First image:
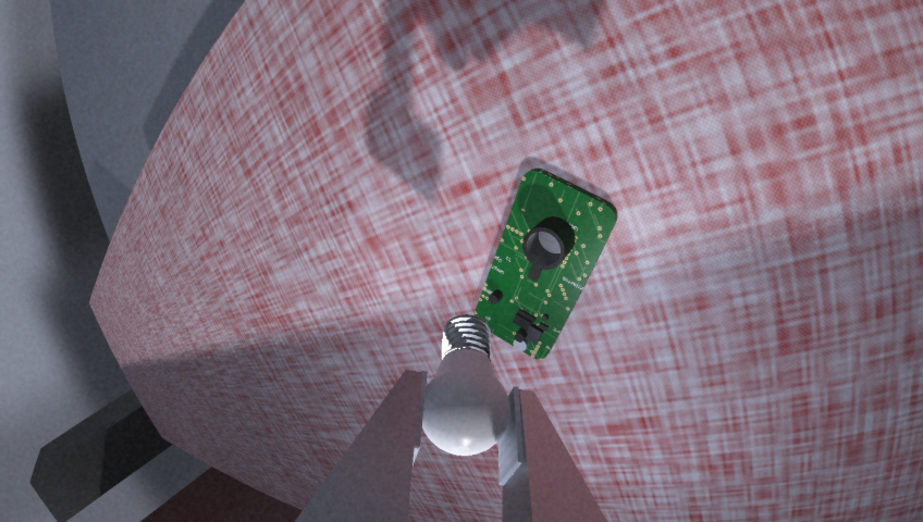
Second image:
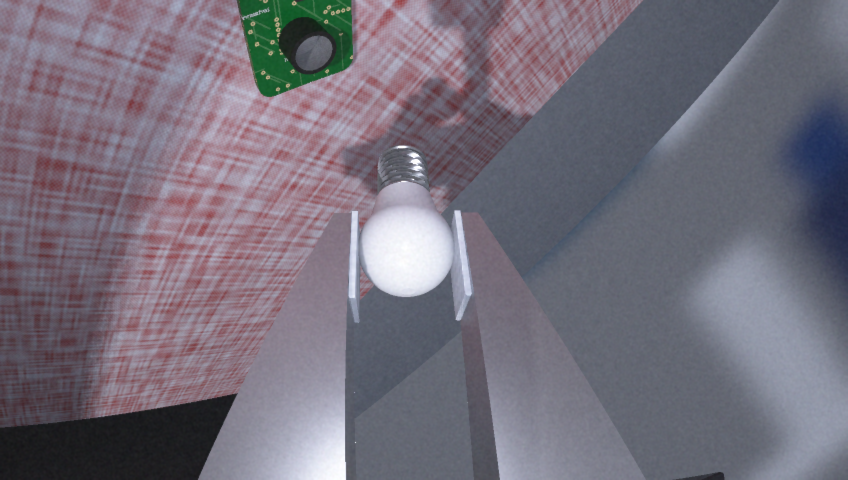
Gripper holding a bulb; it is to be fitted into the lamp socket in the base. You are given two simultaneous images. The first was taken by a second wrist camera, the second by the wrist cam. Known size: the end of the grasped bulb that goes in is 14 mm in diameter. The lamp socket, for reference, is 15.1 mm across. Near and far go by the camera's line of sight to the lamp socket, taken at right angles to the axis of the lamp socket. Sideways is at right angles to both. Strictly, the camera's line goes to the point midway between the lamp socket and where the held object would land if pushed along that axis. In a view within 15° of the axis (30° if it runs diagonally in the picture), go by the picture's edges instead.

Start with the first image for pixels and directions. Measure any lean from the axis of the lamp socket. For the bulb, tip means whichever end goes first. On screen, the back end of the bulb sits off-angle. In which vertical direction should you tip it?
Up
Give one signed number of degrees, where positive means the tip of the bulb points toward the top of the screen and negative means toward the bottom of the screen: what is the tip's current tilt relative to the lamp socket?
29
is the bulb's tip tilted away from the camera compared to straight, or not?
yes
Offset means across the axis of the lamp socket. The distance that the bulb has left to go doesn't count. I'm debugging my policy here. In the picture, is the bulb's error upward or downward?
Downward
